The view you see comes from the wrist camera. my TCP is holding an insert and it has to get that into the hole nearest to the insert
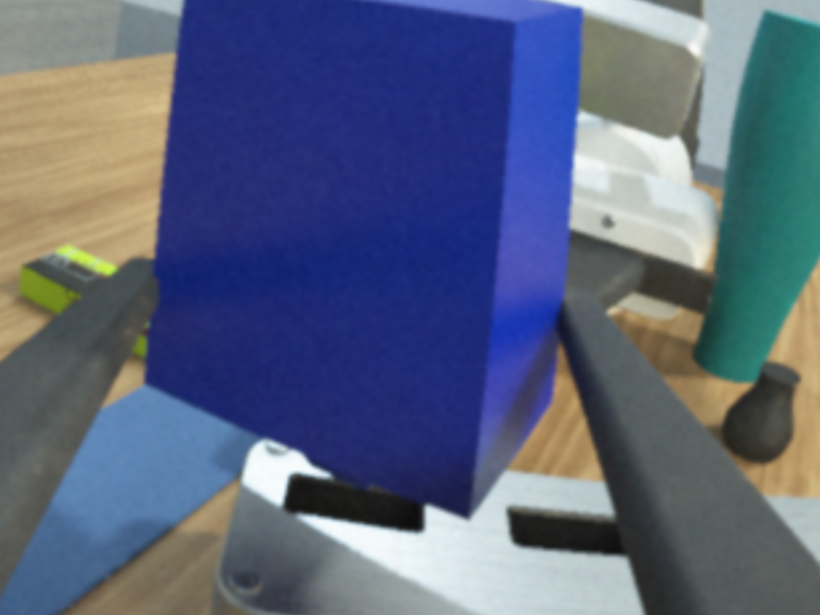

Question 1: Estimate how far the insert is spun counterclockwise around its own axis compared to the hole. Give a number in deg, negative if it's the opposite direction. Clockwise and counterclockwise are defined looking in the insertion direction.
-26
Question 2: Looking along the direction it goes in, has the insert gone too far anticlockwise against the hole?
No
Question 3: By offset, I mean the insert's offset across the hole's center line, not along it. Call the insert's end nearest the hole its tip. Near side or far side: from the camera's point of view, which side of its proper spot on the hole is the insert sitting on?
Near side
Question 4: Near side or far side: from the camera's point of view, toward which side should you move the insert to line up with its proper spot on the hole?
Far side
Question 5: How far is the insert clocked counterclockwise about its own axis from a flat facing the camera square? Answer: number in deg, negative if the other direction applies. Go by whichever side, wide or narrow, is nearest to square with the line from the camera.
-27
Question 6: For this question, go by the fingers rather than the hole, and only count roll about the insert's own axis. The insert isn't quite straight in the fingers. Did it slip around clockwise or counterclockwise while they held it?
It slipped around clockwise, 27 degrees.
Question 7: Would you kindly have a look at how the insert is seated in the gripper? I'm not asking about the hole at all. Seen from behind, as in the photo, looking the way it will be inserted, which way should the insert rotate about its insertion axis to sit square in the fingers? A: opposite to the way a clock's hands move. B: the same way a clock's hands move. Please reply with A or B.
A
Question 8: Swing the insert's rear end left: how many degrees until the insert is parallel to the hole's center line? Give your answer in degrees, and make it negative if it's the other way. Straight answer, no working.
-5
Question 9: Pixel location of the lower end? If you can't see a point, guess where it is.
[344, 471]
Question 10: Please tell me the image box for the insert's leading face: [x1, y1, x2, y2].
[308, 453, 380, 490]
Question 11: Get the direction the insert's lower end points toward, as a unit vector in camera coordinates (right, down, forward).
[-0.08, 0.96, 0.27]
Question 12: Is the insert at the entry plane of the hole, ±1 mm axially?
no
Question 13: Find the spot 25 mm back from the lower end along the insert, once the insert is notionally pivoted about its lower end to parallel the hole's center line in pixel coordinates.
[371, 350]
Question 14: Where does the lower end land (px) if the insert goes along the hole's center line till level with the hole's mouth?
[332, 522]
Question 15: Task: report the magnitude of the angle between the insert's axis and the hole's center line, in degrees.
5
